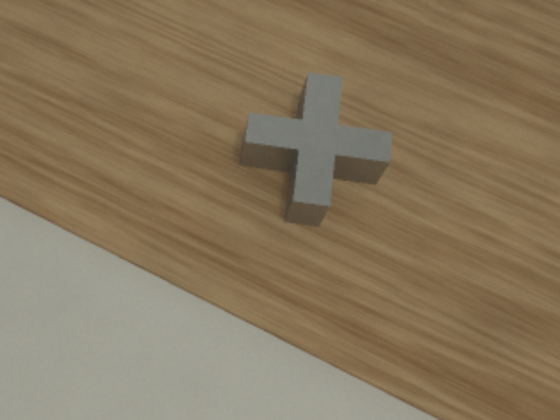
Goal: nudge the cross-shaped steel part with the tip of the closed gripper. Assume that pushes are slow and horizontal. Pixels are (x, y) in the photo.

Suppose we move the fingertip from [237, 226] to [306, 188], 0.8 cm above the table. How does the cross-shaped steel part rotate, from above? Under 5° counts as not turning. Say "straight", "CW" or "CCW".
CCW
